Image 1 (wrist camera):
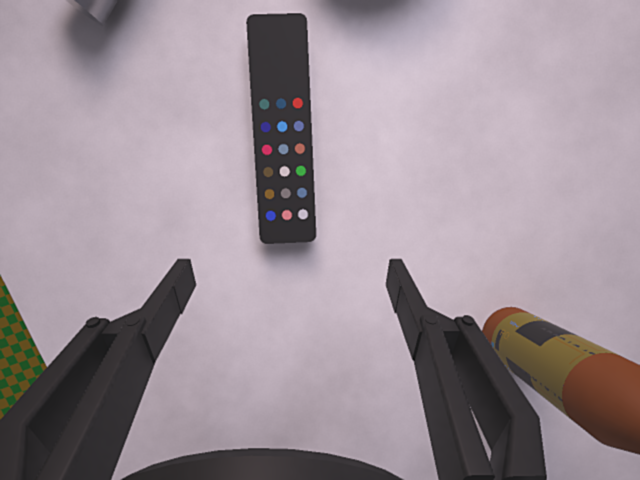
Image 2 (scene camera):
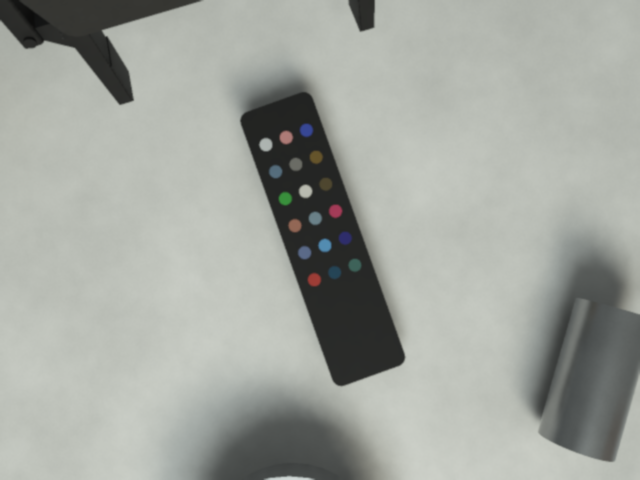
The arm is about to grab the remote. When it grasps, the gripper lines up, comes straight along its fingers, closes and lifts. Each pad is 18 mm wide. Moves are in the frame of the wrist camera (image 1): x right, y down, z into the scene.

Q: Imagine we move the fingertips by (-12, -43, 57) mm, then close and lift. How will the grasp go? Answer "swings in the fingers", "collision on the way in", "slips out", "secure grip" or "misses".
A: misses

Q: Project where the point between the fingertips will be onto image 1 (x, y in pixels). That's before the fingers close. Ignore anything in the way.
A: (282, 204)

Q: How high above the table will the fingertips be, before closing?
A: 24 mm
